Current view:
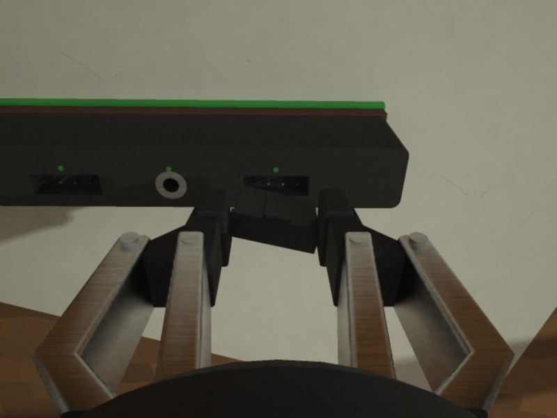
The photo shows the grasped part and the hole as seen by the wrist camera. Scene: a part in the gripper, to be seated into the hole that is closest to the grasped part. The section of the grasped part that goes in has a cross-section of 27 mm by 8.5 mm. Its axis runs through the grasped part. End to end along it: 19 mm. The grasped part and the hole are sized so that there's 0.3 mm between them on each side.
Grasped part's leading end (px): [275, 203]
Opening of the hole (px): [275, 185]
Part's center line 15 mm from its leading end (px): [274, 225]
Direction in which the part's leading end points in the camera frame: [0.03, -0.49, 0.87]
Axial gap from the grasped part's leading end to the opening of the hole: 22.8 mm
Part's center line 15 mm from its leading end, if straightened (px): [275, 226]
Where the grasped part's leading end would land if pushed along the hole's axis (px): [275, 174]
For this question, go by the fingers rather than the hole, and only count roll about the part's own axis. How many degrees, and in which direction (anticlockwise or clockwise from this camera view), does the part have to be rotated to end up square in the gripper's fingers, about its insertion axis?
13°, anticlockwise
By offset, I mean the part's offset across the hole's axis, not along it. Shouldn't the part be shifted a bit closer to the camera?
No
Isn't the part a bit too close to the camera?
Yes
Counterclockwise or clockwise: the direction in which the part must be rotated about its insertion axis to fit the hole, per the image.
counterclockwise
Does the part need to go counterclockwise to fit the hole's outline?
Yes
